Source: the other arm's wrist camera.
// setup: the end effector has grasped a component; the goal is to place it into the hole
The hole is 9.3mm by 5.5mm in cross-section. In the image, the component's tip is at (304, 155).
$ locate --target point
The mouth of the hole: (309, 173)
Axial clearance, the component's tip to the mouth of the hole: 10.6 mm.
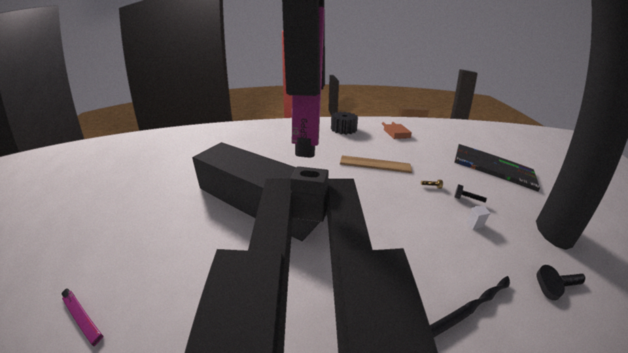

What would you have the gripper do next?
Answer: Swing the component's back end 2 deg to the left and 7 deg toward the viewer, pivoting on its leading end. Shift the component 2.0 mm to the right and 1.9 mm away from the viewer. Then guide it straight in.
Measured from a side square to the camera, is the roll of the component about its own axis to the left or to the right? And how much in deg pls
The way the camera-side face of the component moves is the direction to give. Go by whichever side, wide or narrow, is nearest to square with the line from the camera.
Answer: 13 deg left
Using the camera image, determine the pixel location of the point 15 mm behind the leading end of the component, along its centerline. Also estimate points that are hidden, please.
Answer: (305, 121)
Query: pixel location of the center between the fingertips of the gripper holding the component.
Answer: (306, 91)
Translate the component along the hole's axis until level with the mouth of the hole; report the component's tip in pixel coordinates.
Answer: (305, 176)
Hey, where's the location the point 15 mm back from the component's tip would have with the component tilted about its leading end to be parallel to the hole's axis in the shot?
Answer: (304, 122)
